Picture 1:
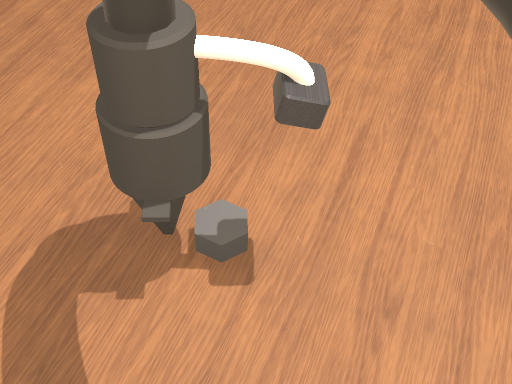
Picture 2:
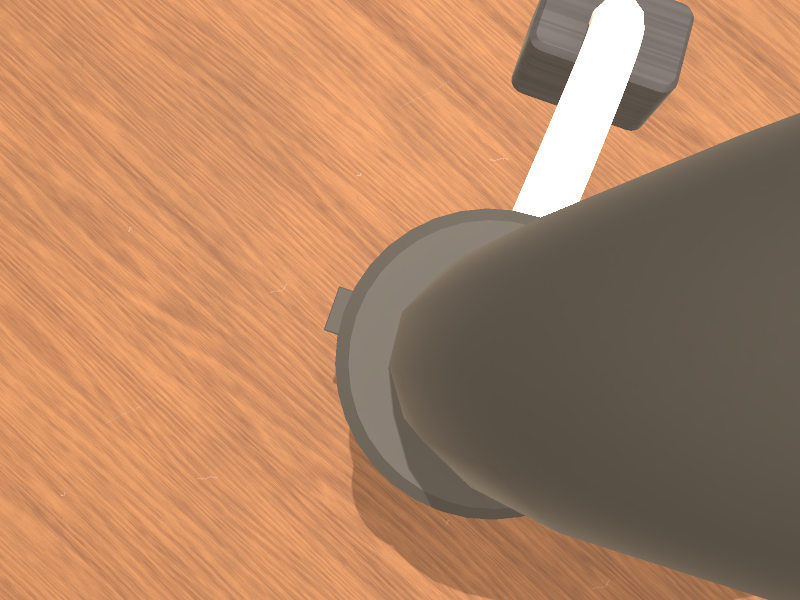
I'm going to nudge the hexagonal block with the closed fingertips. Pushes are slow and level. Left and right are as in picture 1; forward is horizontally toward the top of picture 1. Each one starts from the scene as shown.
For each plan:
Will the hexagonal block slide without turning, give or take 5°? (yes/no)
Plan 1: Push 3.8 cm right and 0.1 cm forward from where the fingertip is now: yes
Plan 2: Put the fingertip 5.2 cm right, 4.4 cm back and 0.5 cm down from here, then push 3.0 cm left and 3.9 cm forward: no
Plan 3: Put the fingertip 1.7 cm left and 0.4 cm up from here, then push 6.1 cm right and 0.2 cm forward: yes
